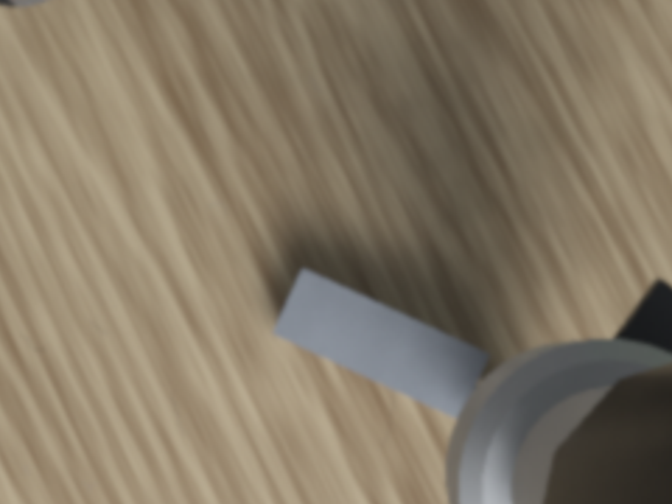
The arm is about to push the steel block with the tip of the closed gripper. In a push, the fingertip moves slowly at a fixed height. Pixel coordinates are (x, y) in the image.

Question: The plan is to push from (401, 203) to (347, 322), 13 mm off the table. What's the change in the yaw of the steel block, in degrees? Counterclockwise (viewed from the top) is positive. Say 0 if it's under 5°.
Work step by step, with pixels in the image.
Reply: In the image, it goes mostly down.
The center of mass is at (379, 344).
The push's line passes left of the center of mass.
Pushing down, left of the center of mass, turns it counterclockwise.
Answer: 21
